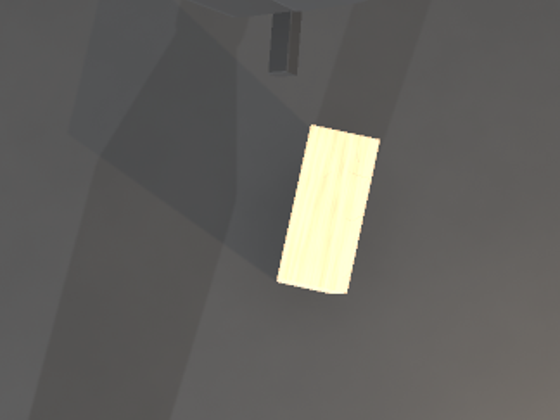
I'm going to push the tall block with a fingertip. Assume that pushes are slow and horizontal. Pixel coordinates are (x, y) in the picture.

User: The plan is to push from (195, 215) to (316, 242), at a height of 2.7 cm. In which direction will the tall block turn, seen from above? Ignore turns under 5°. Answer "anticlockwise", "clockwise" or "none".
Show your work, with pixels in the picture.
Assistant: In the picture, it goes mostly right.
The center of mass is at (322, 218). Projected to the push's height, it's at (319, 223).
The push's line passes below the center of mass.
Pushing right, below the center of mass, turns it counterclockwise.
Answer: anticlockwise
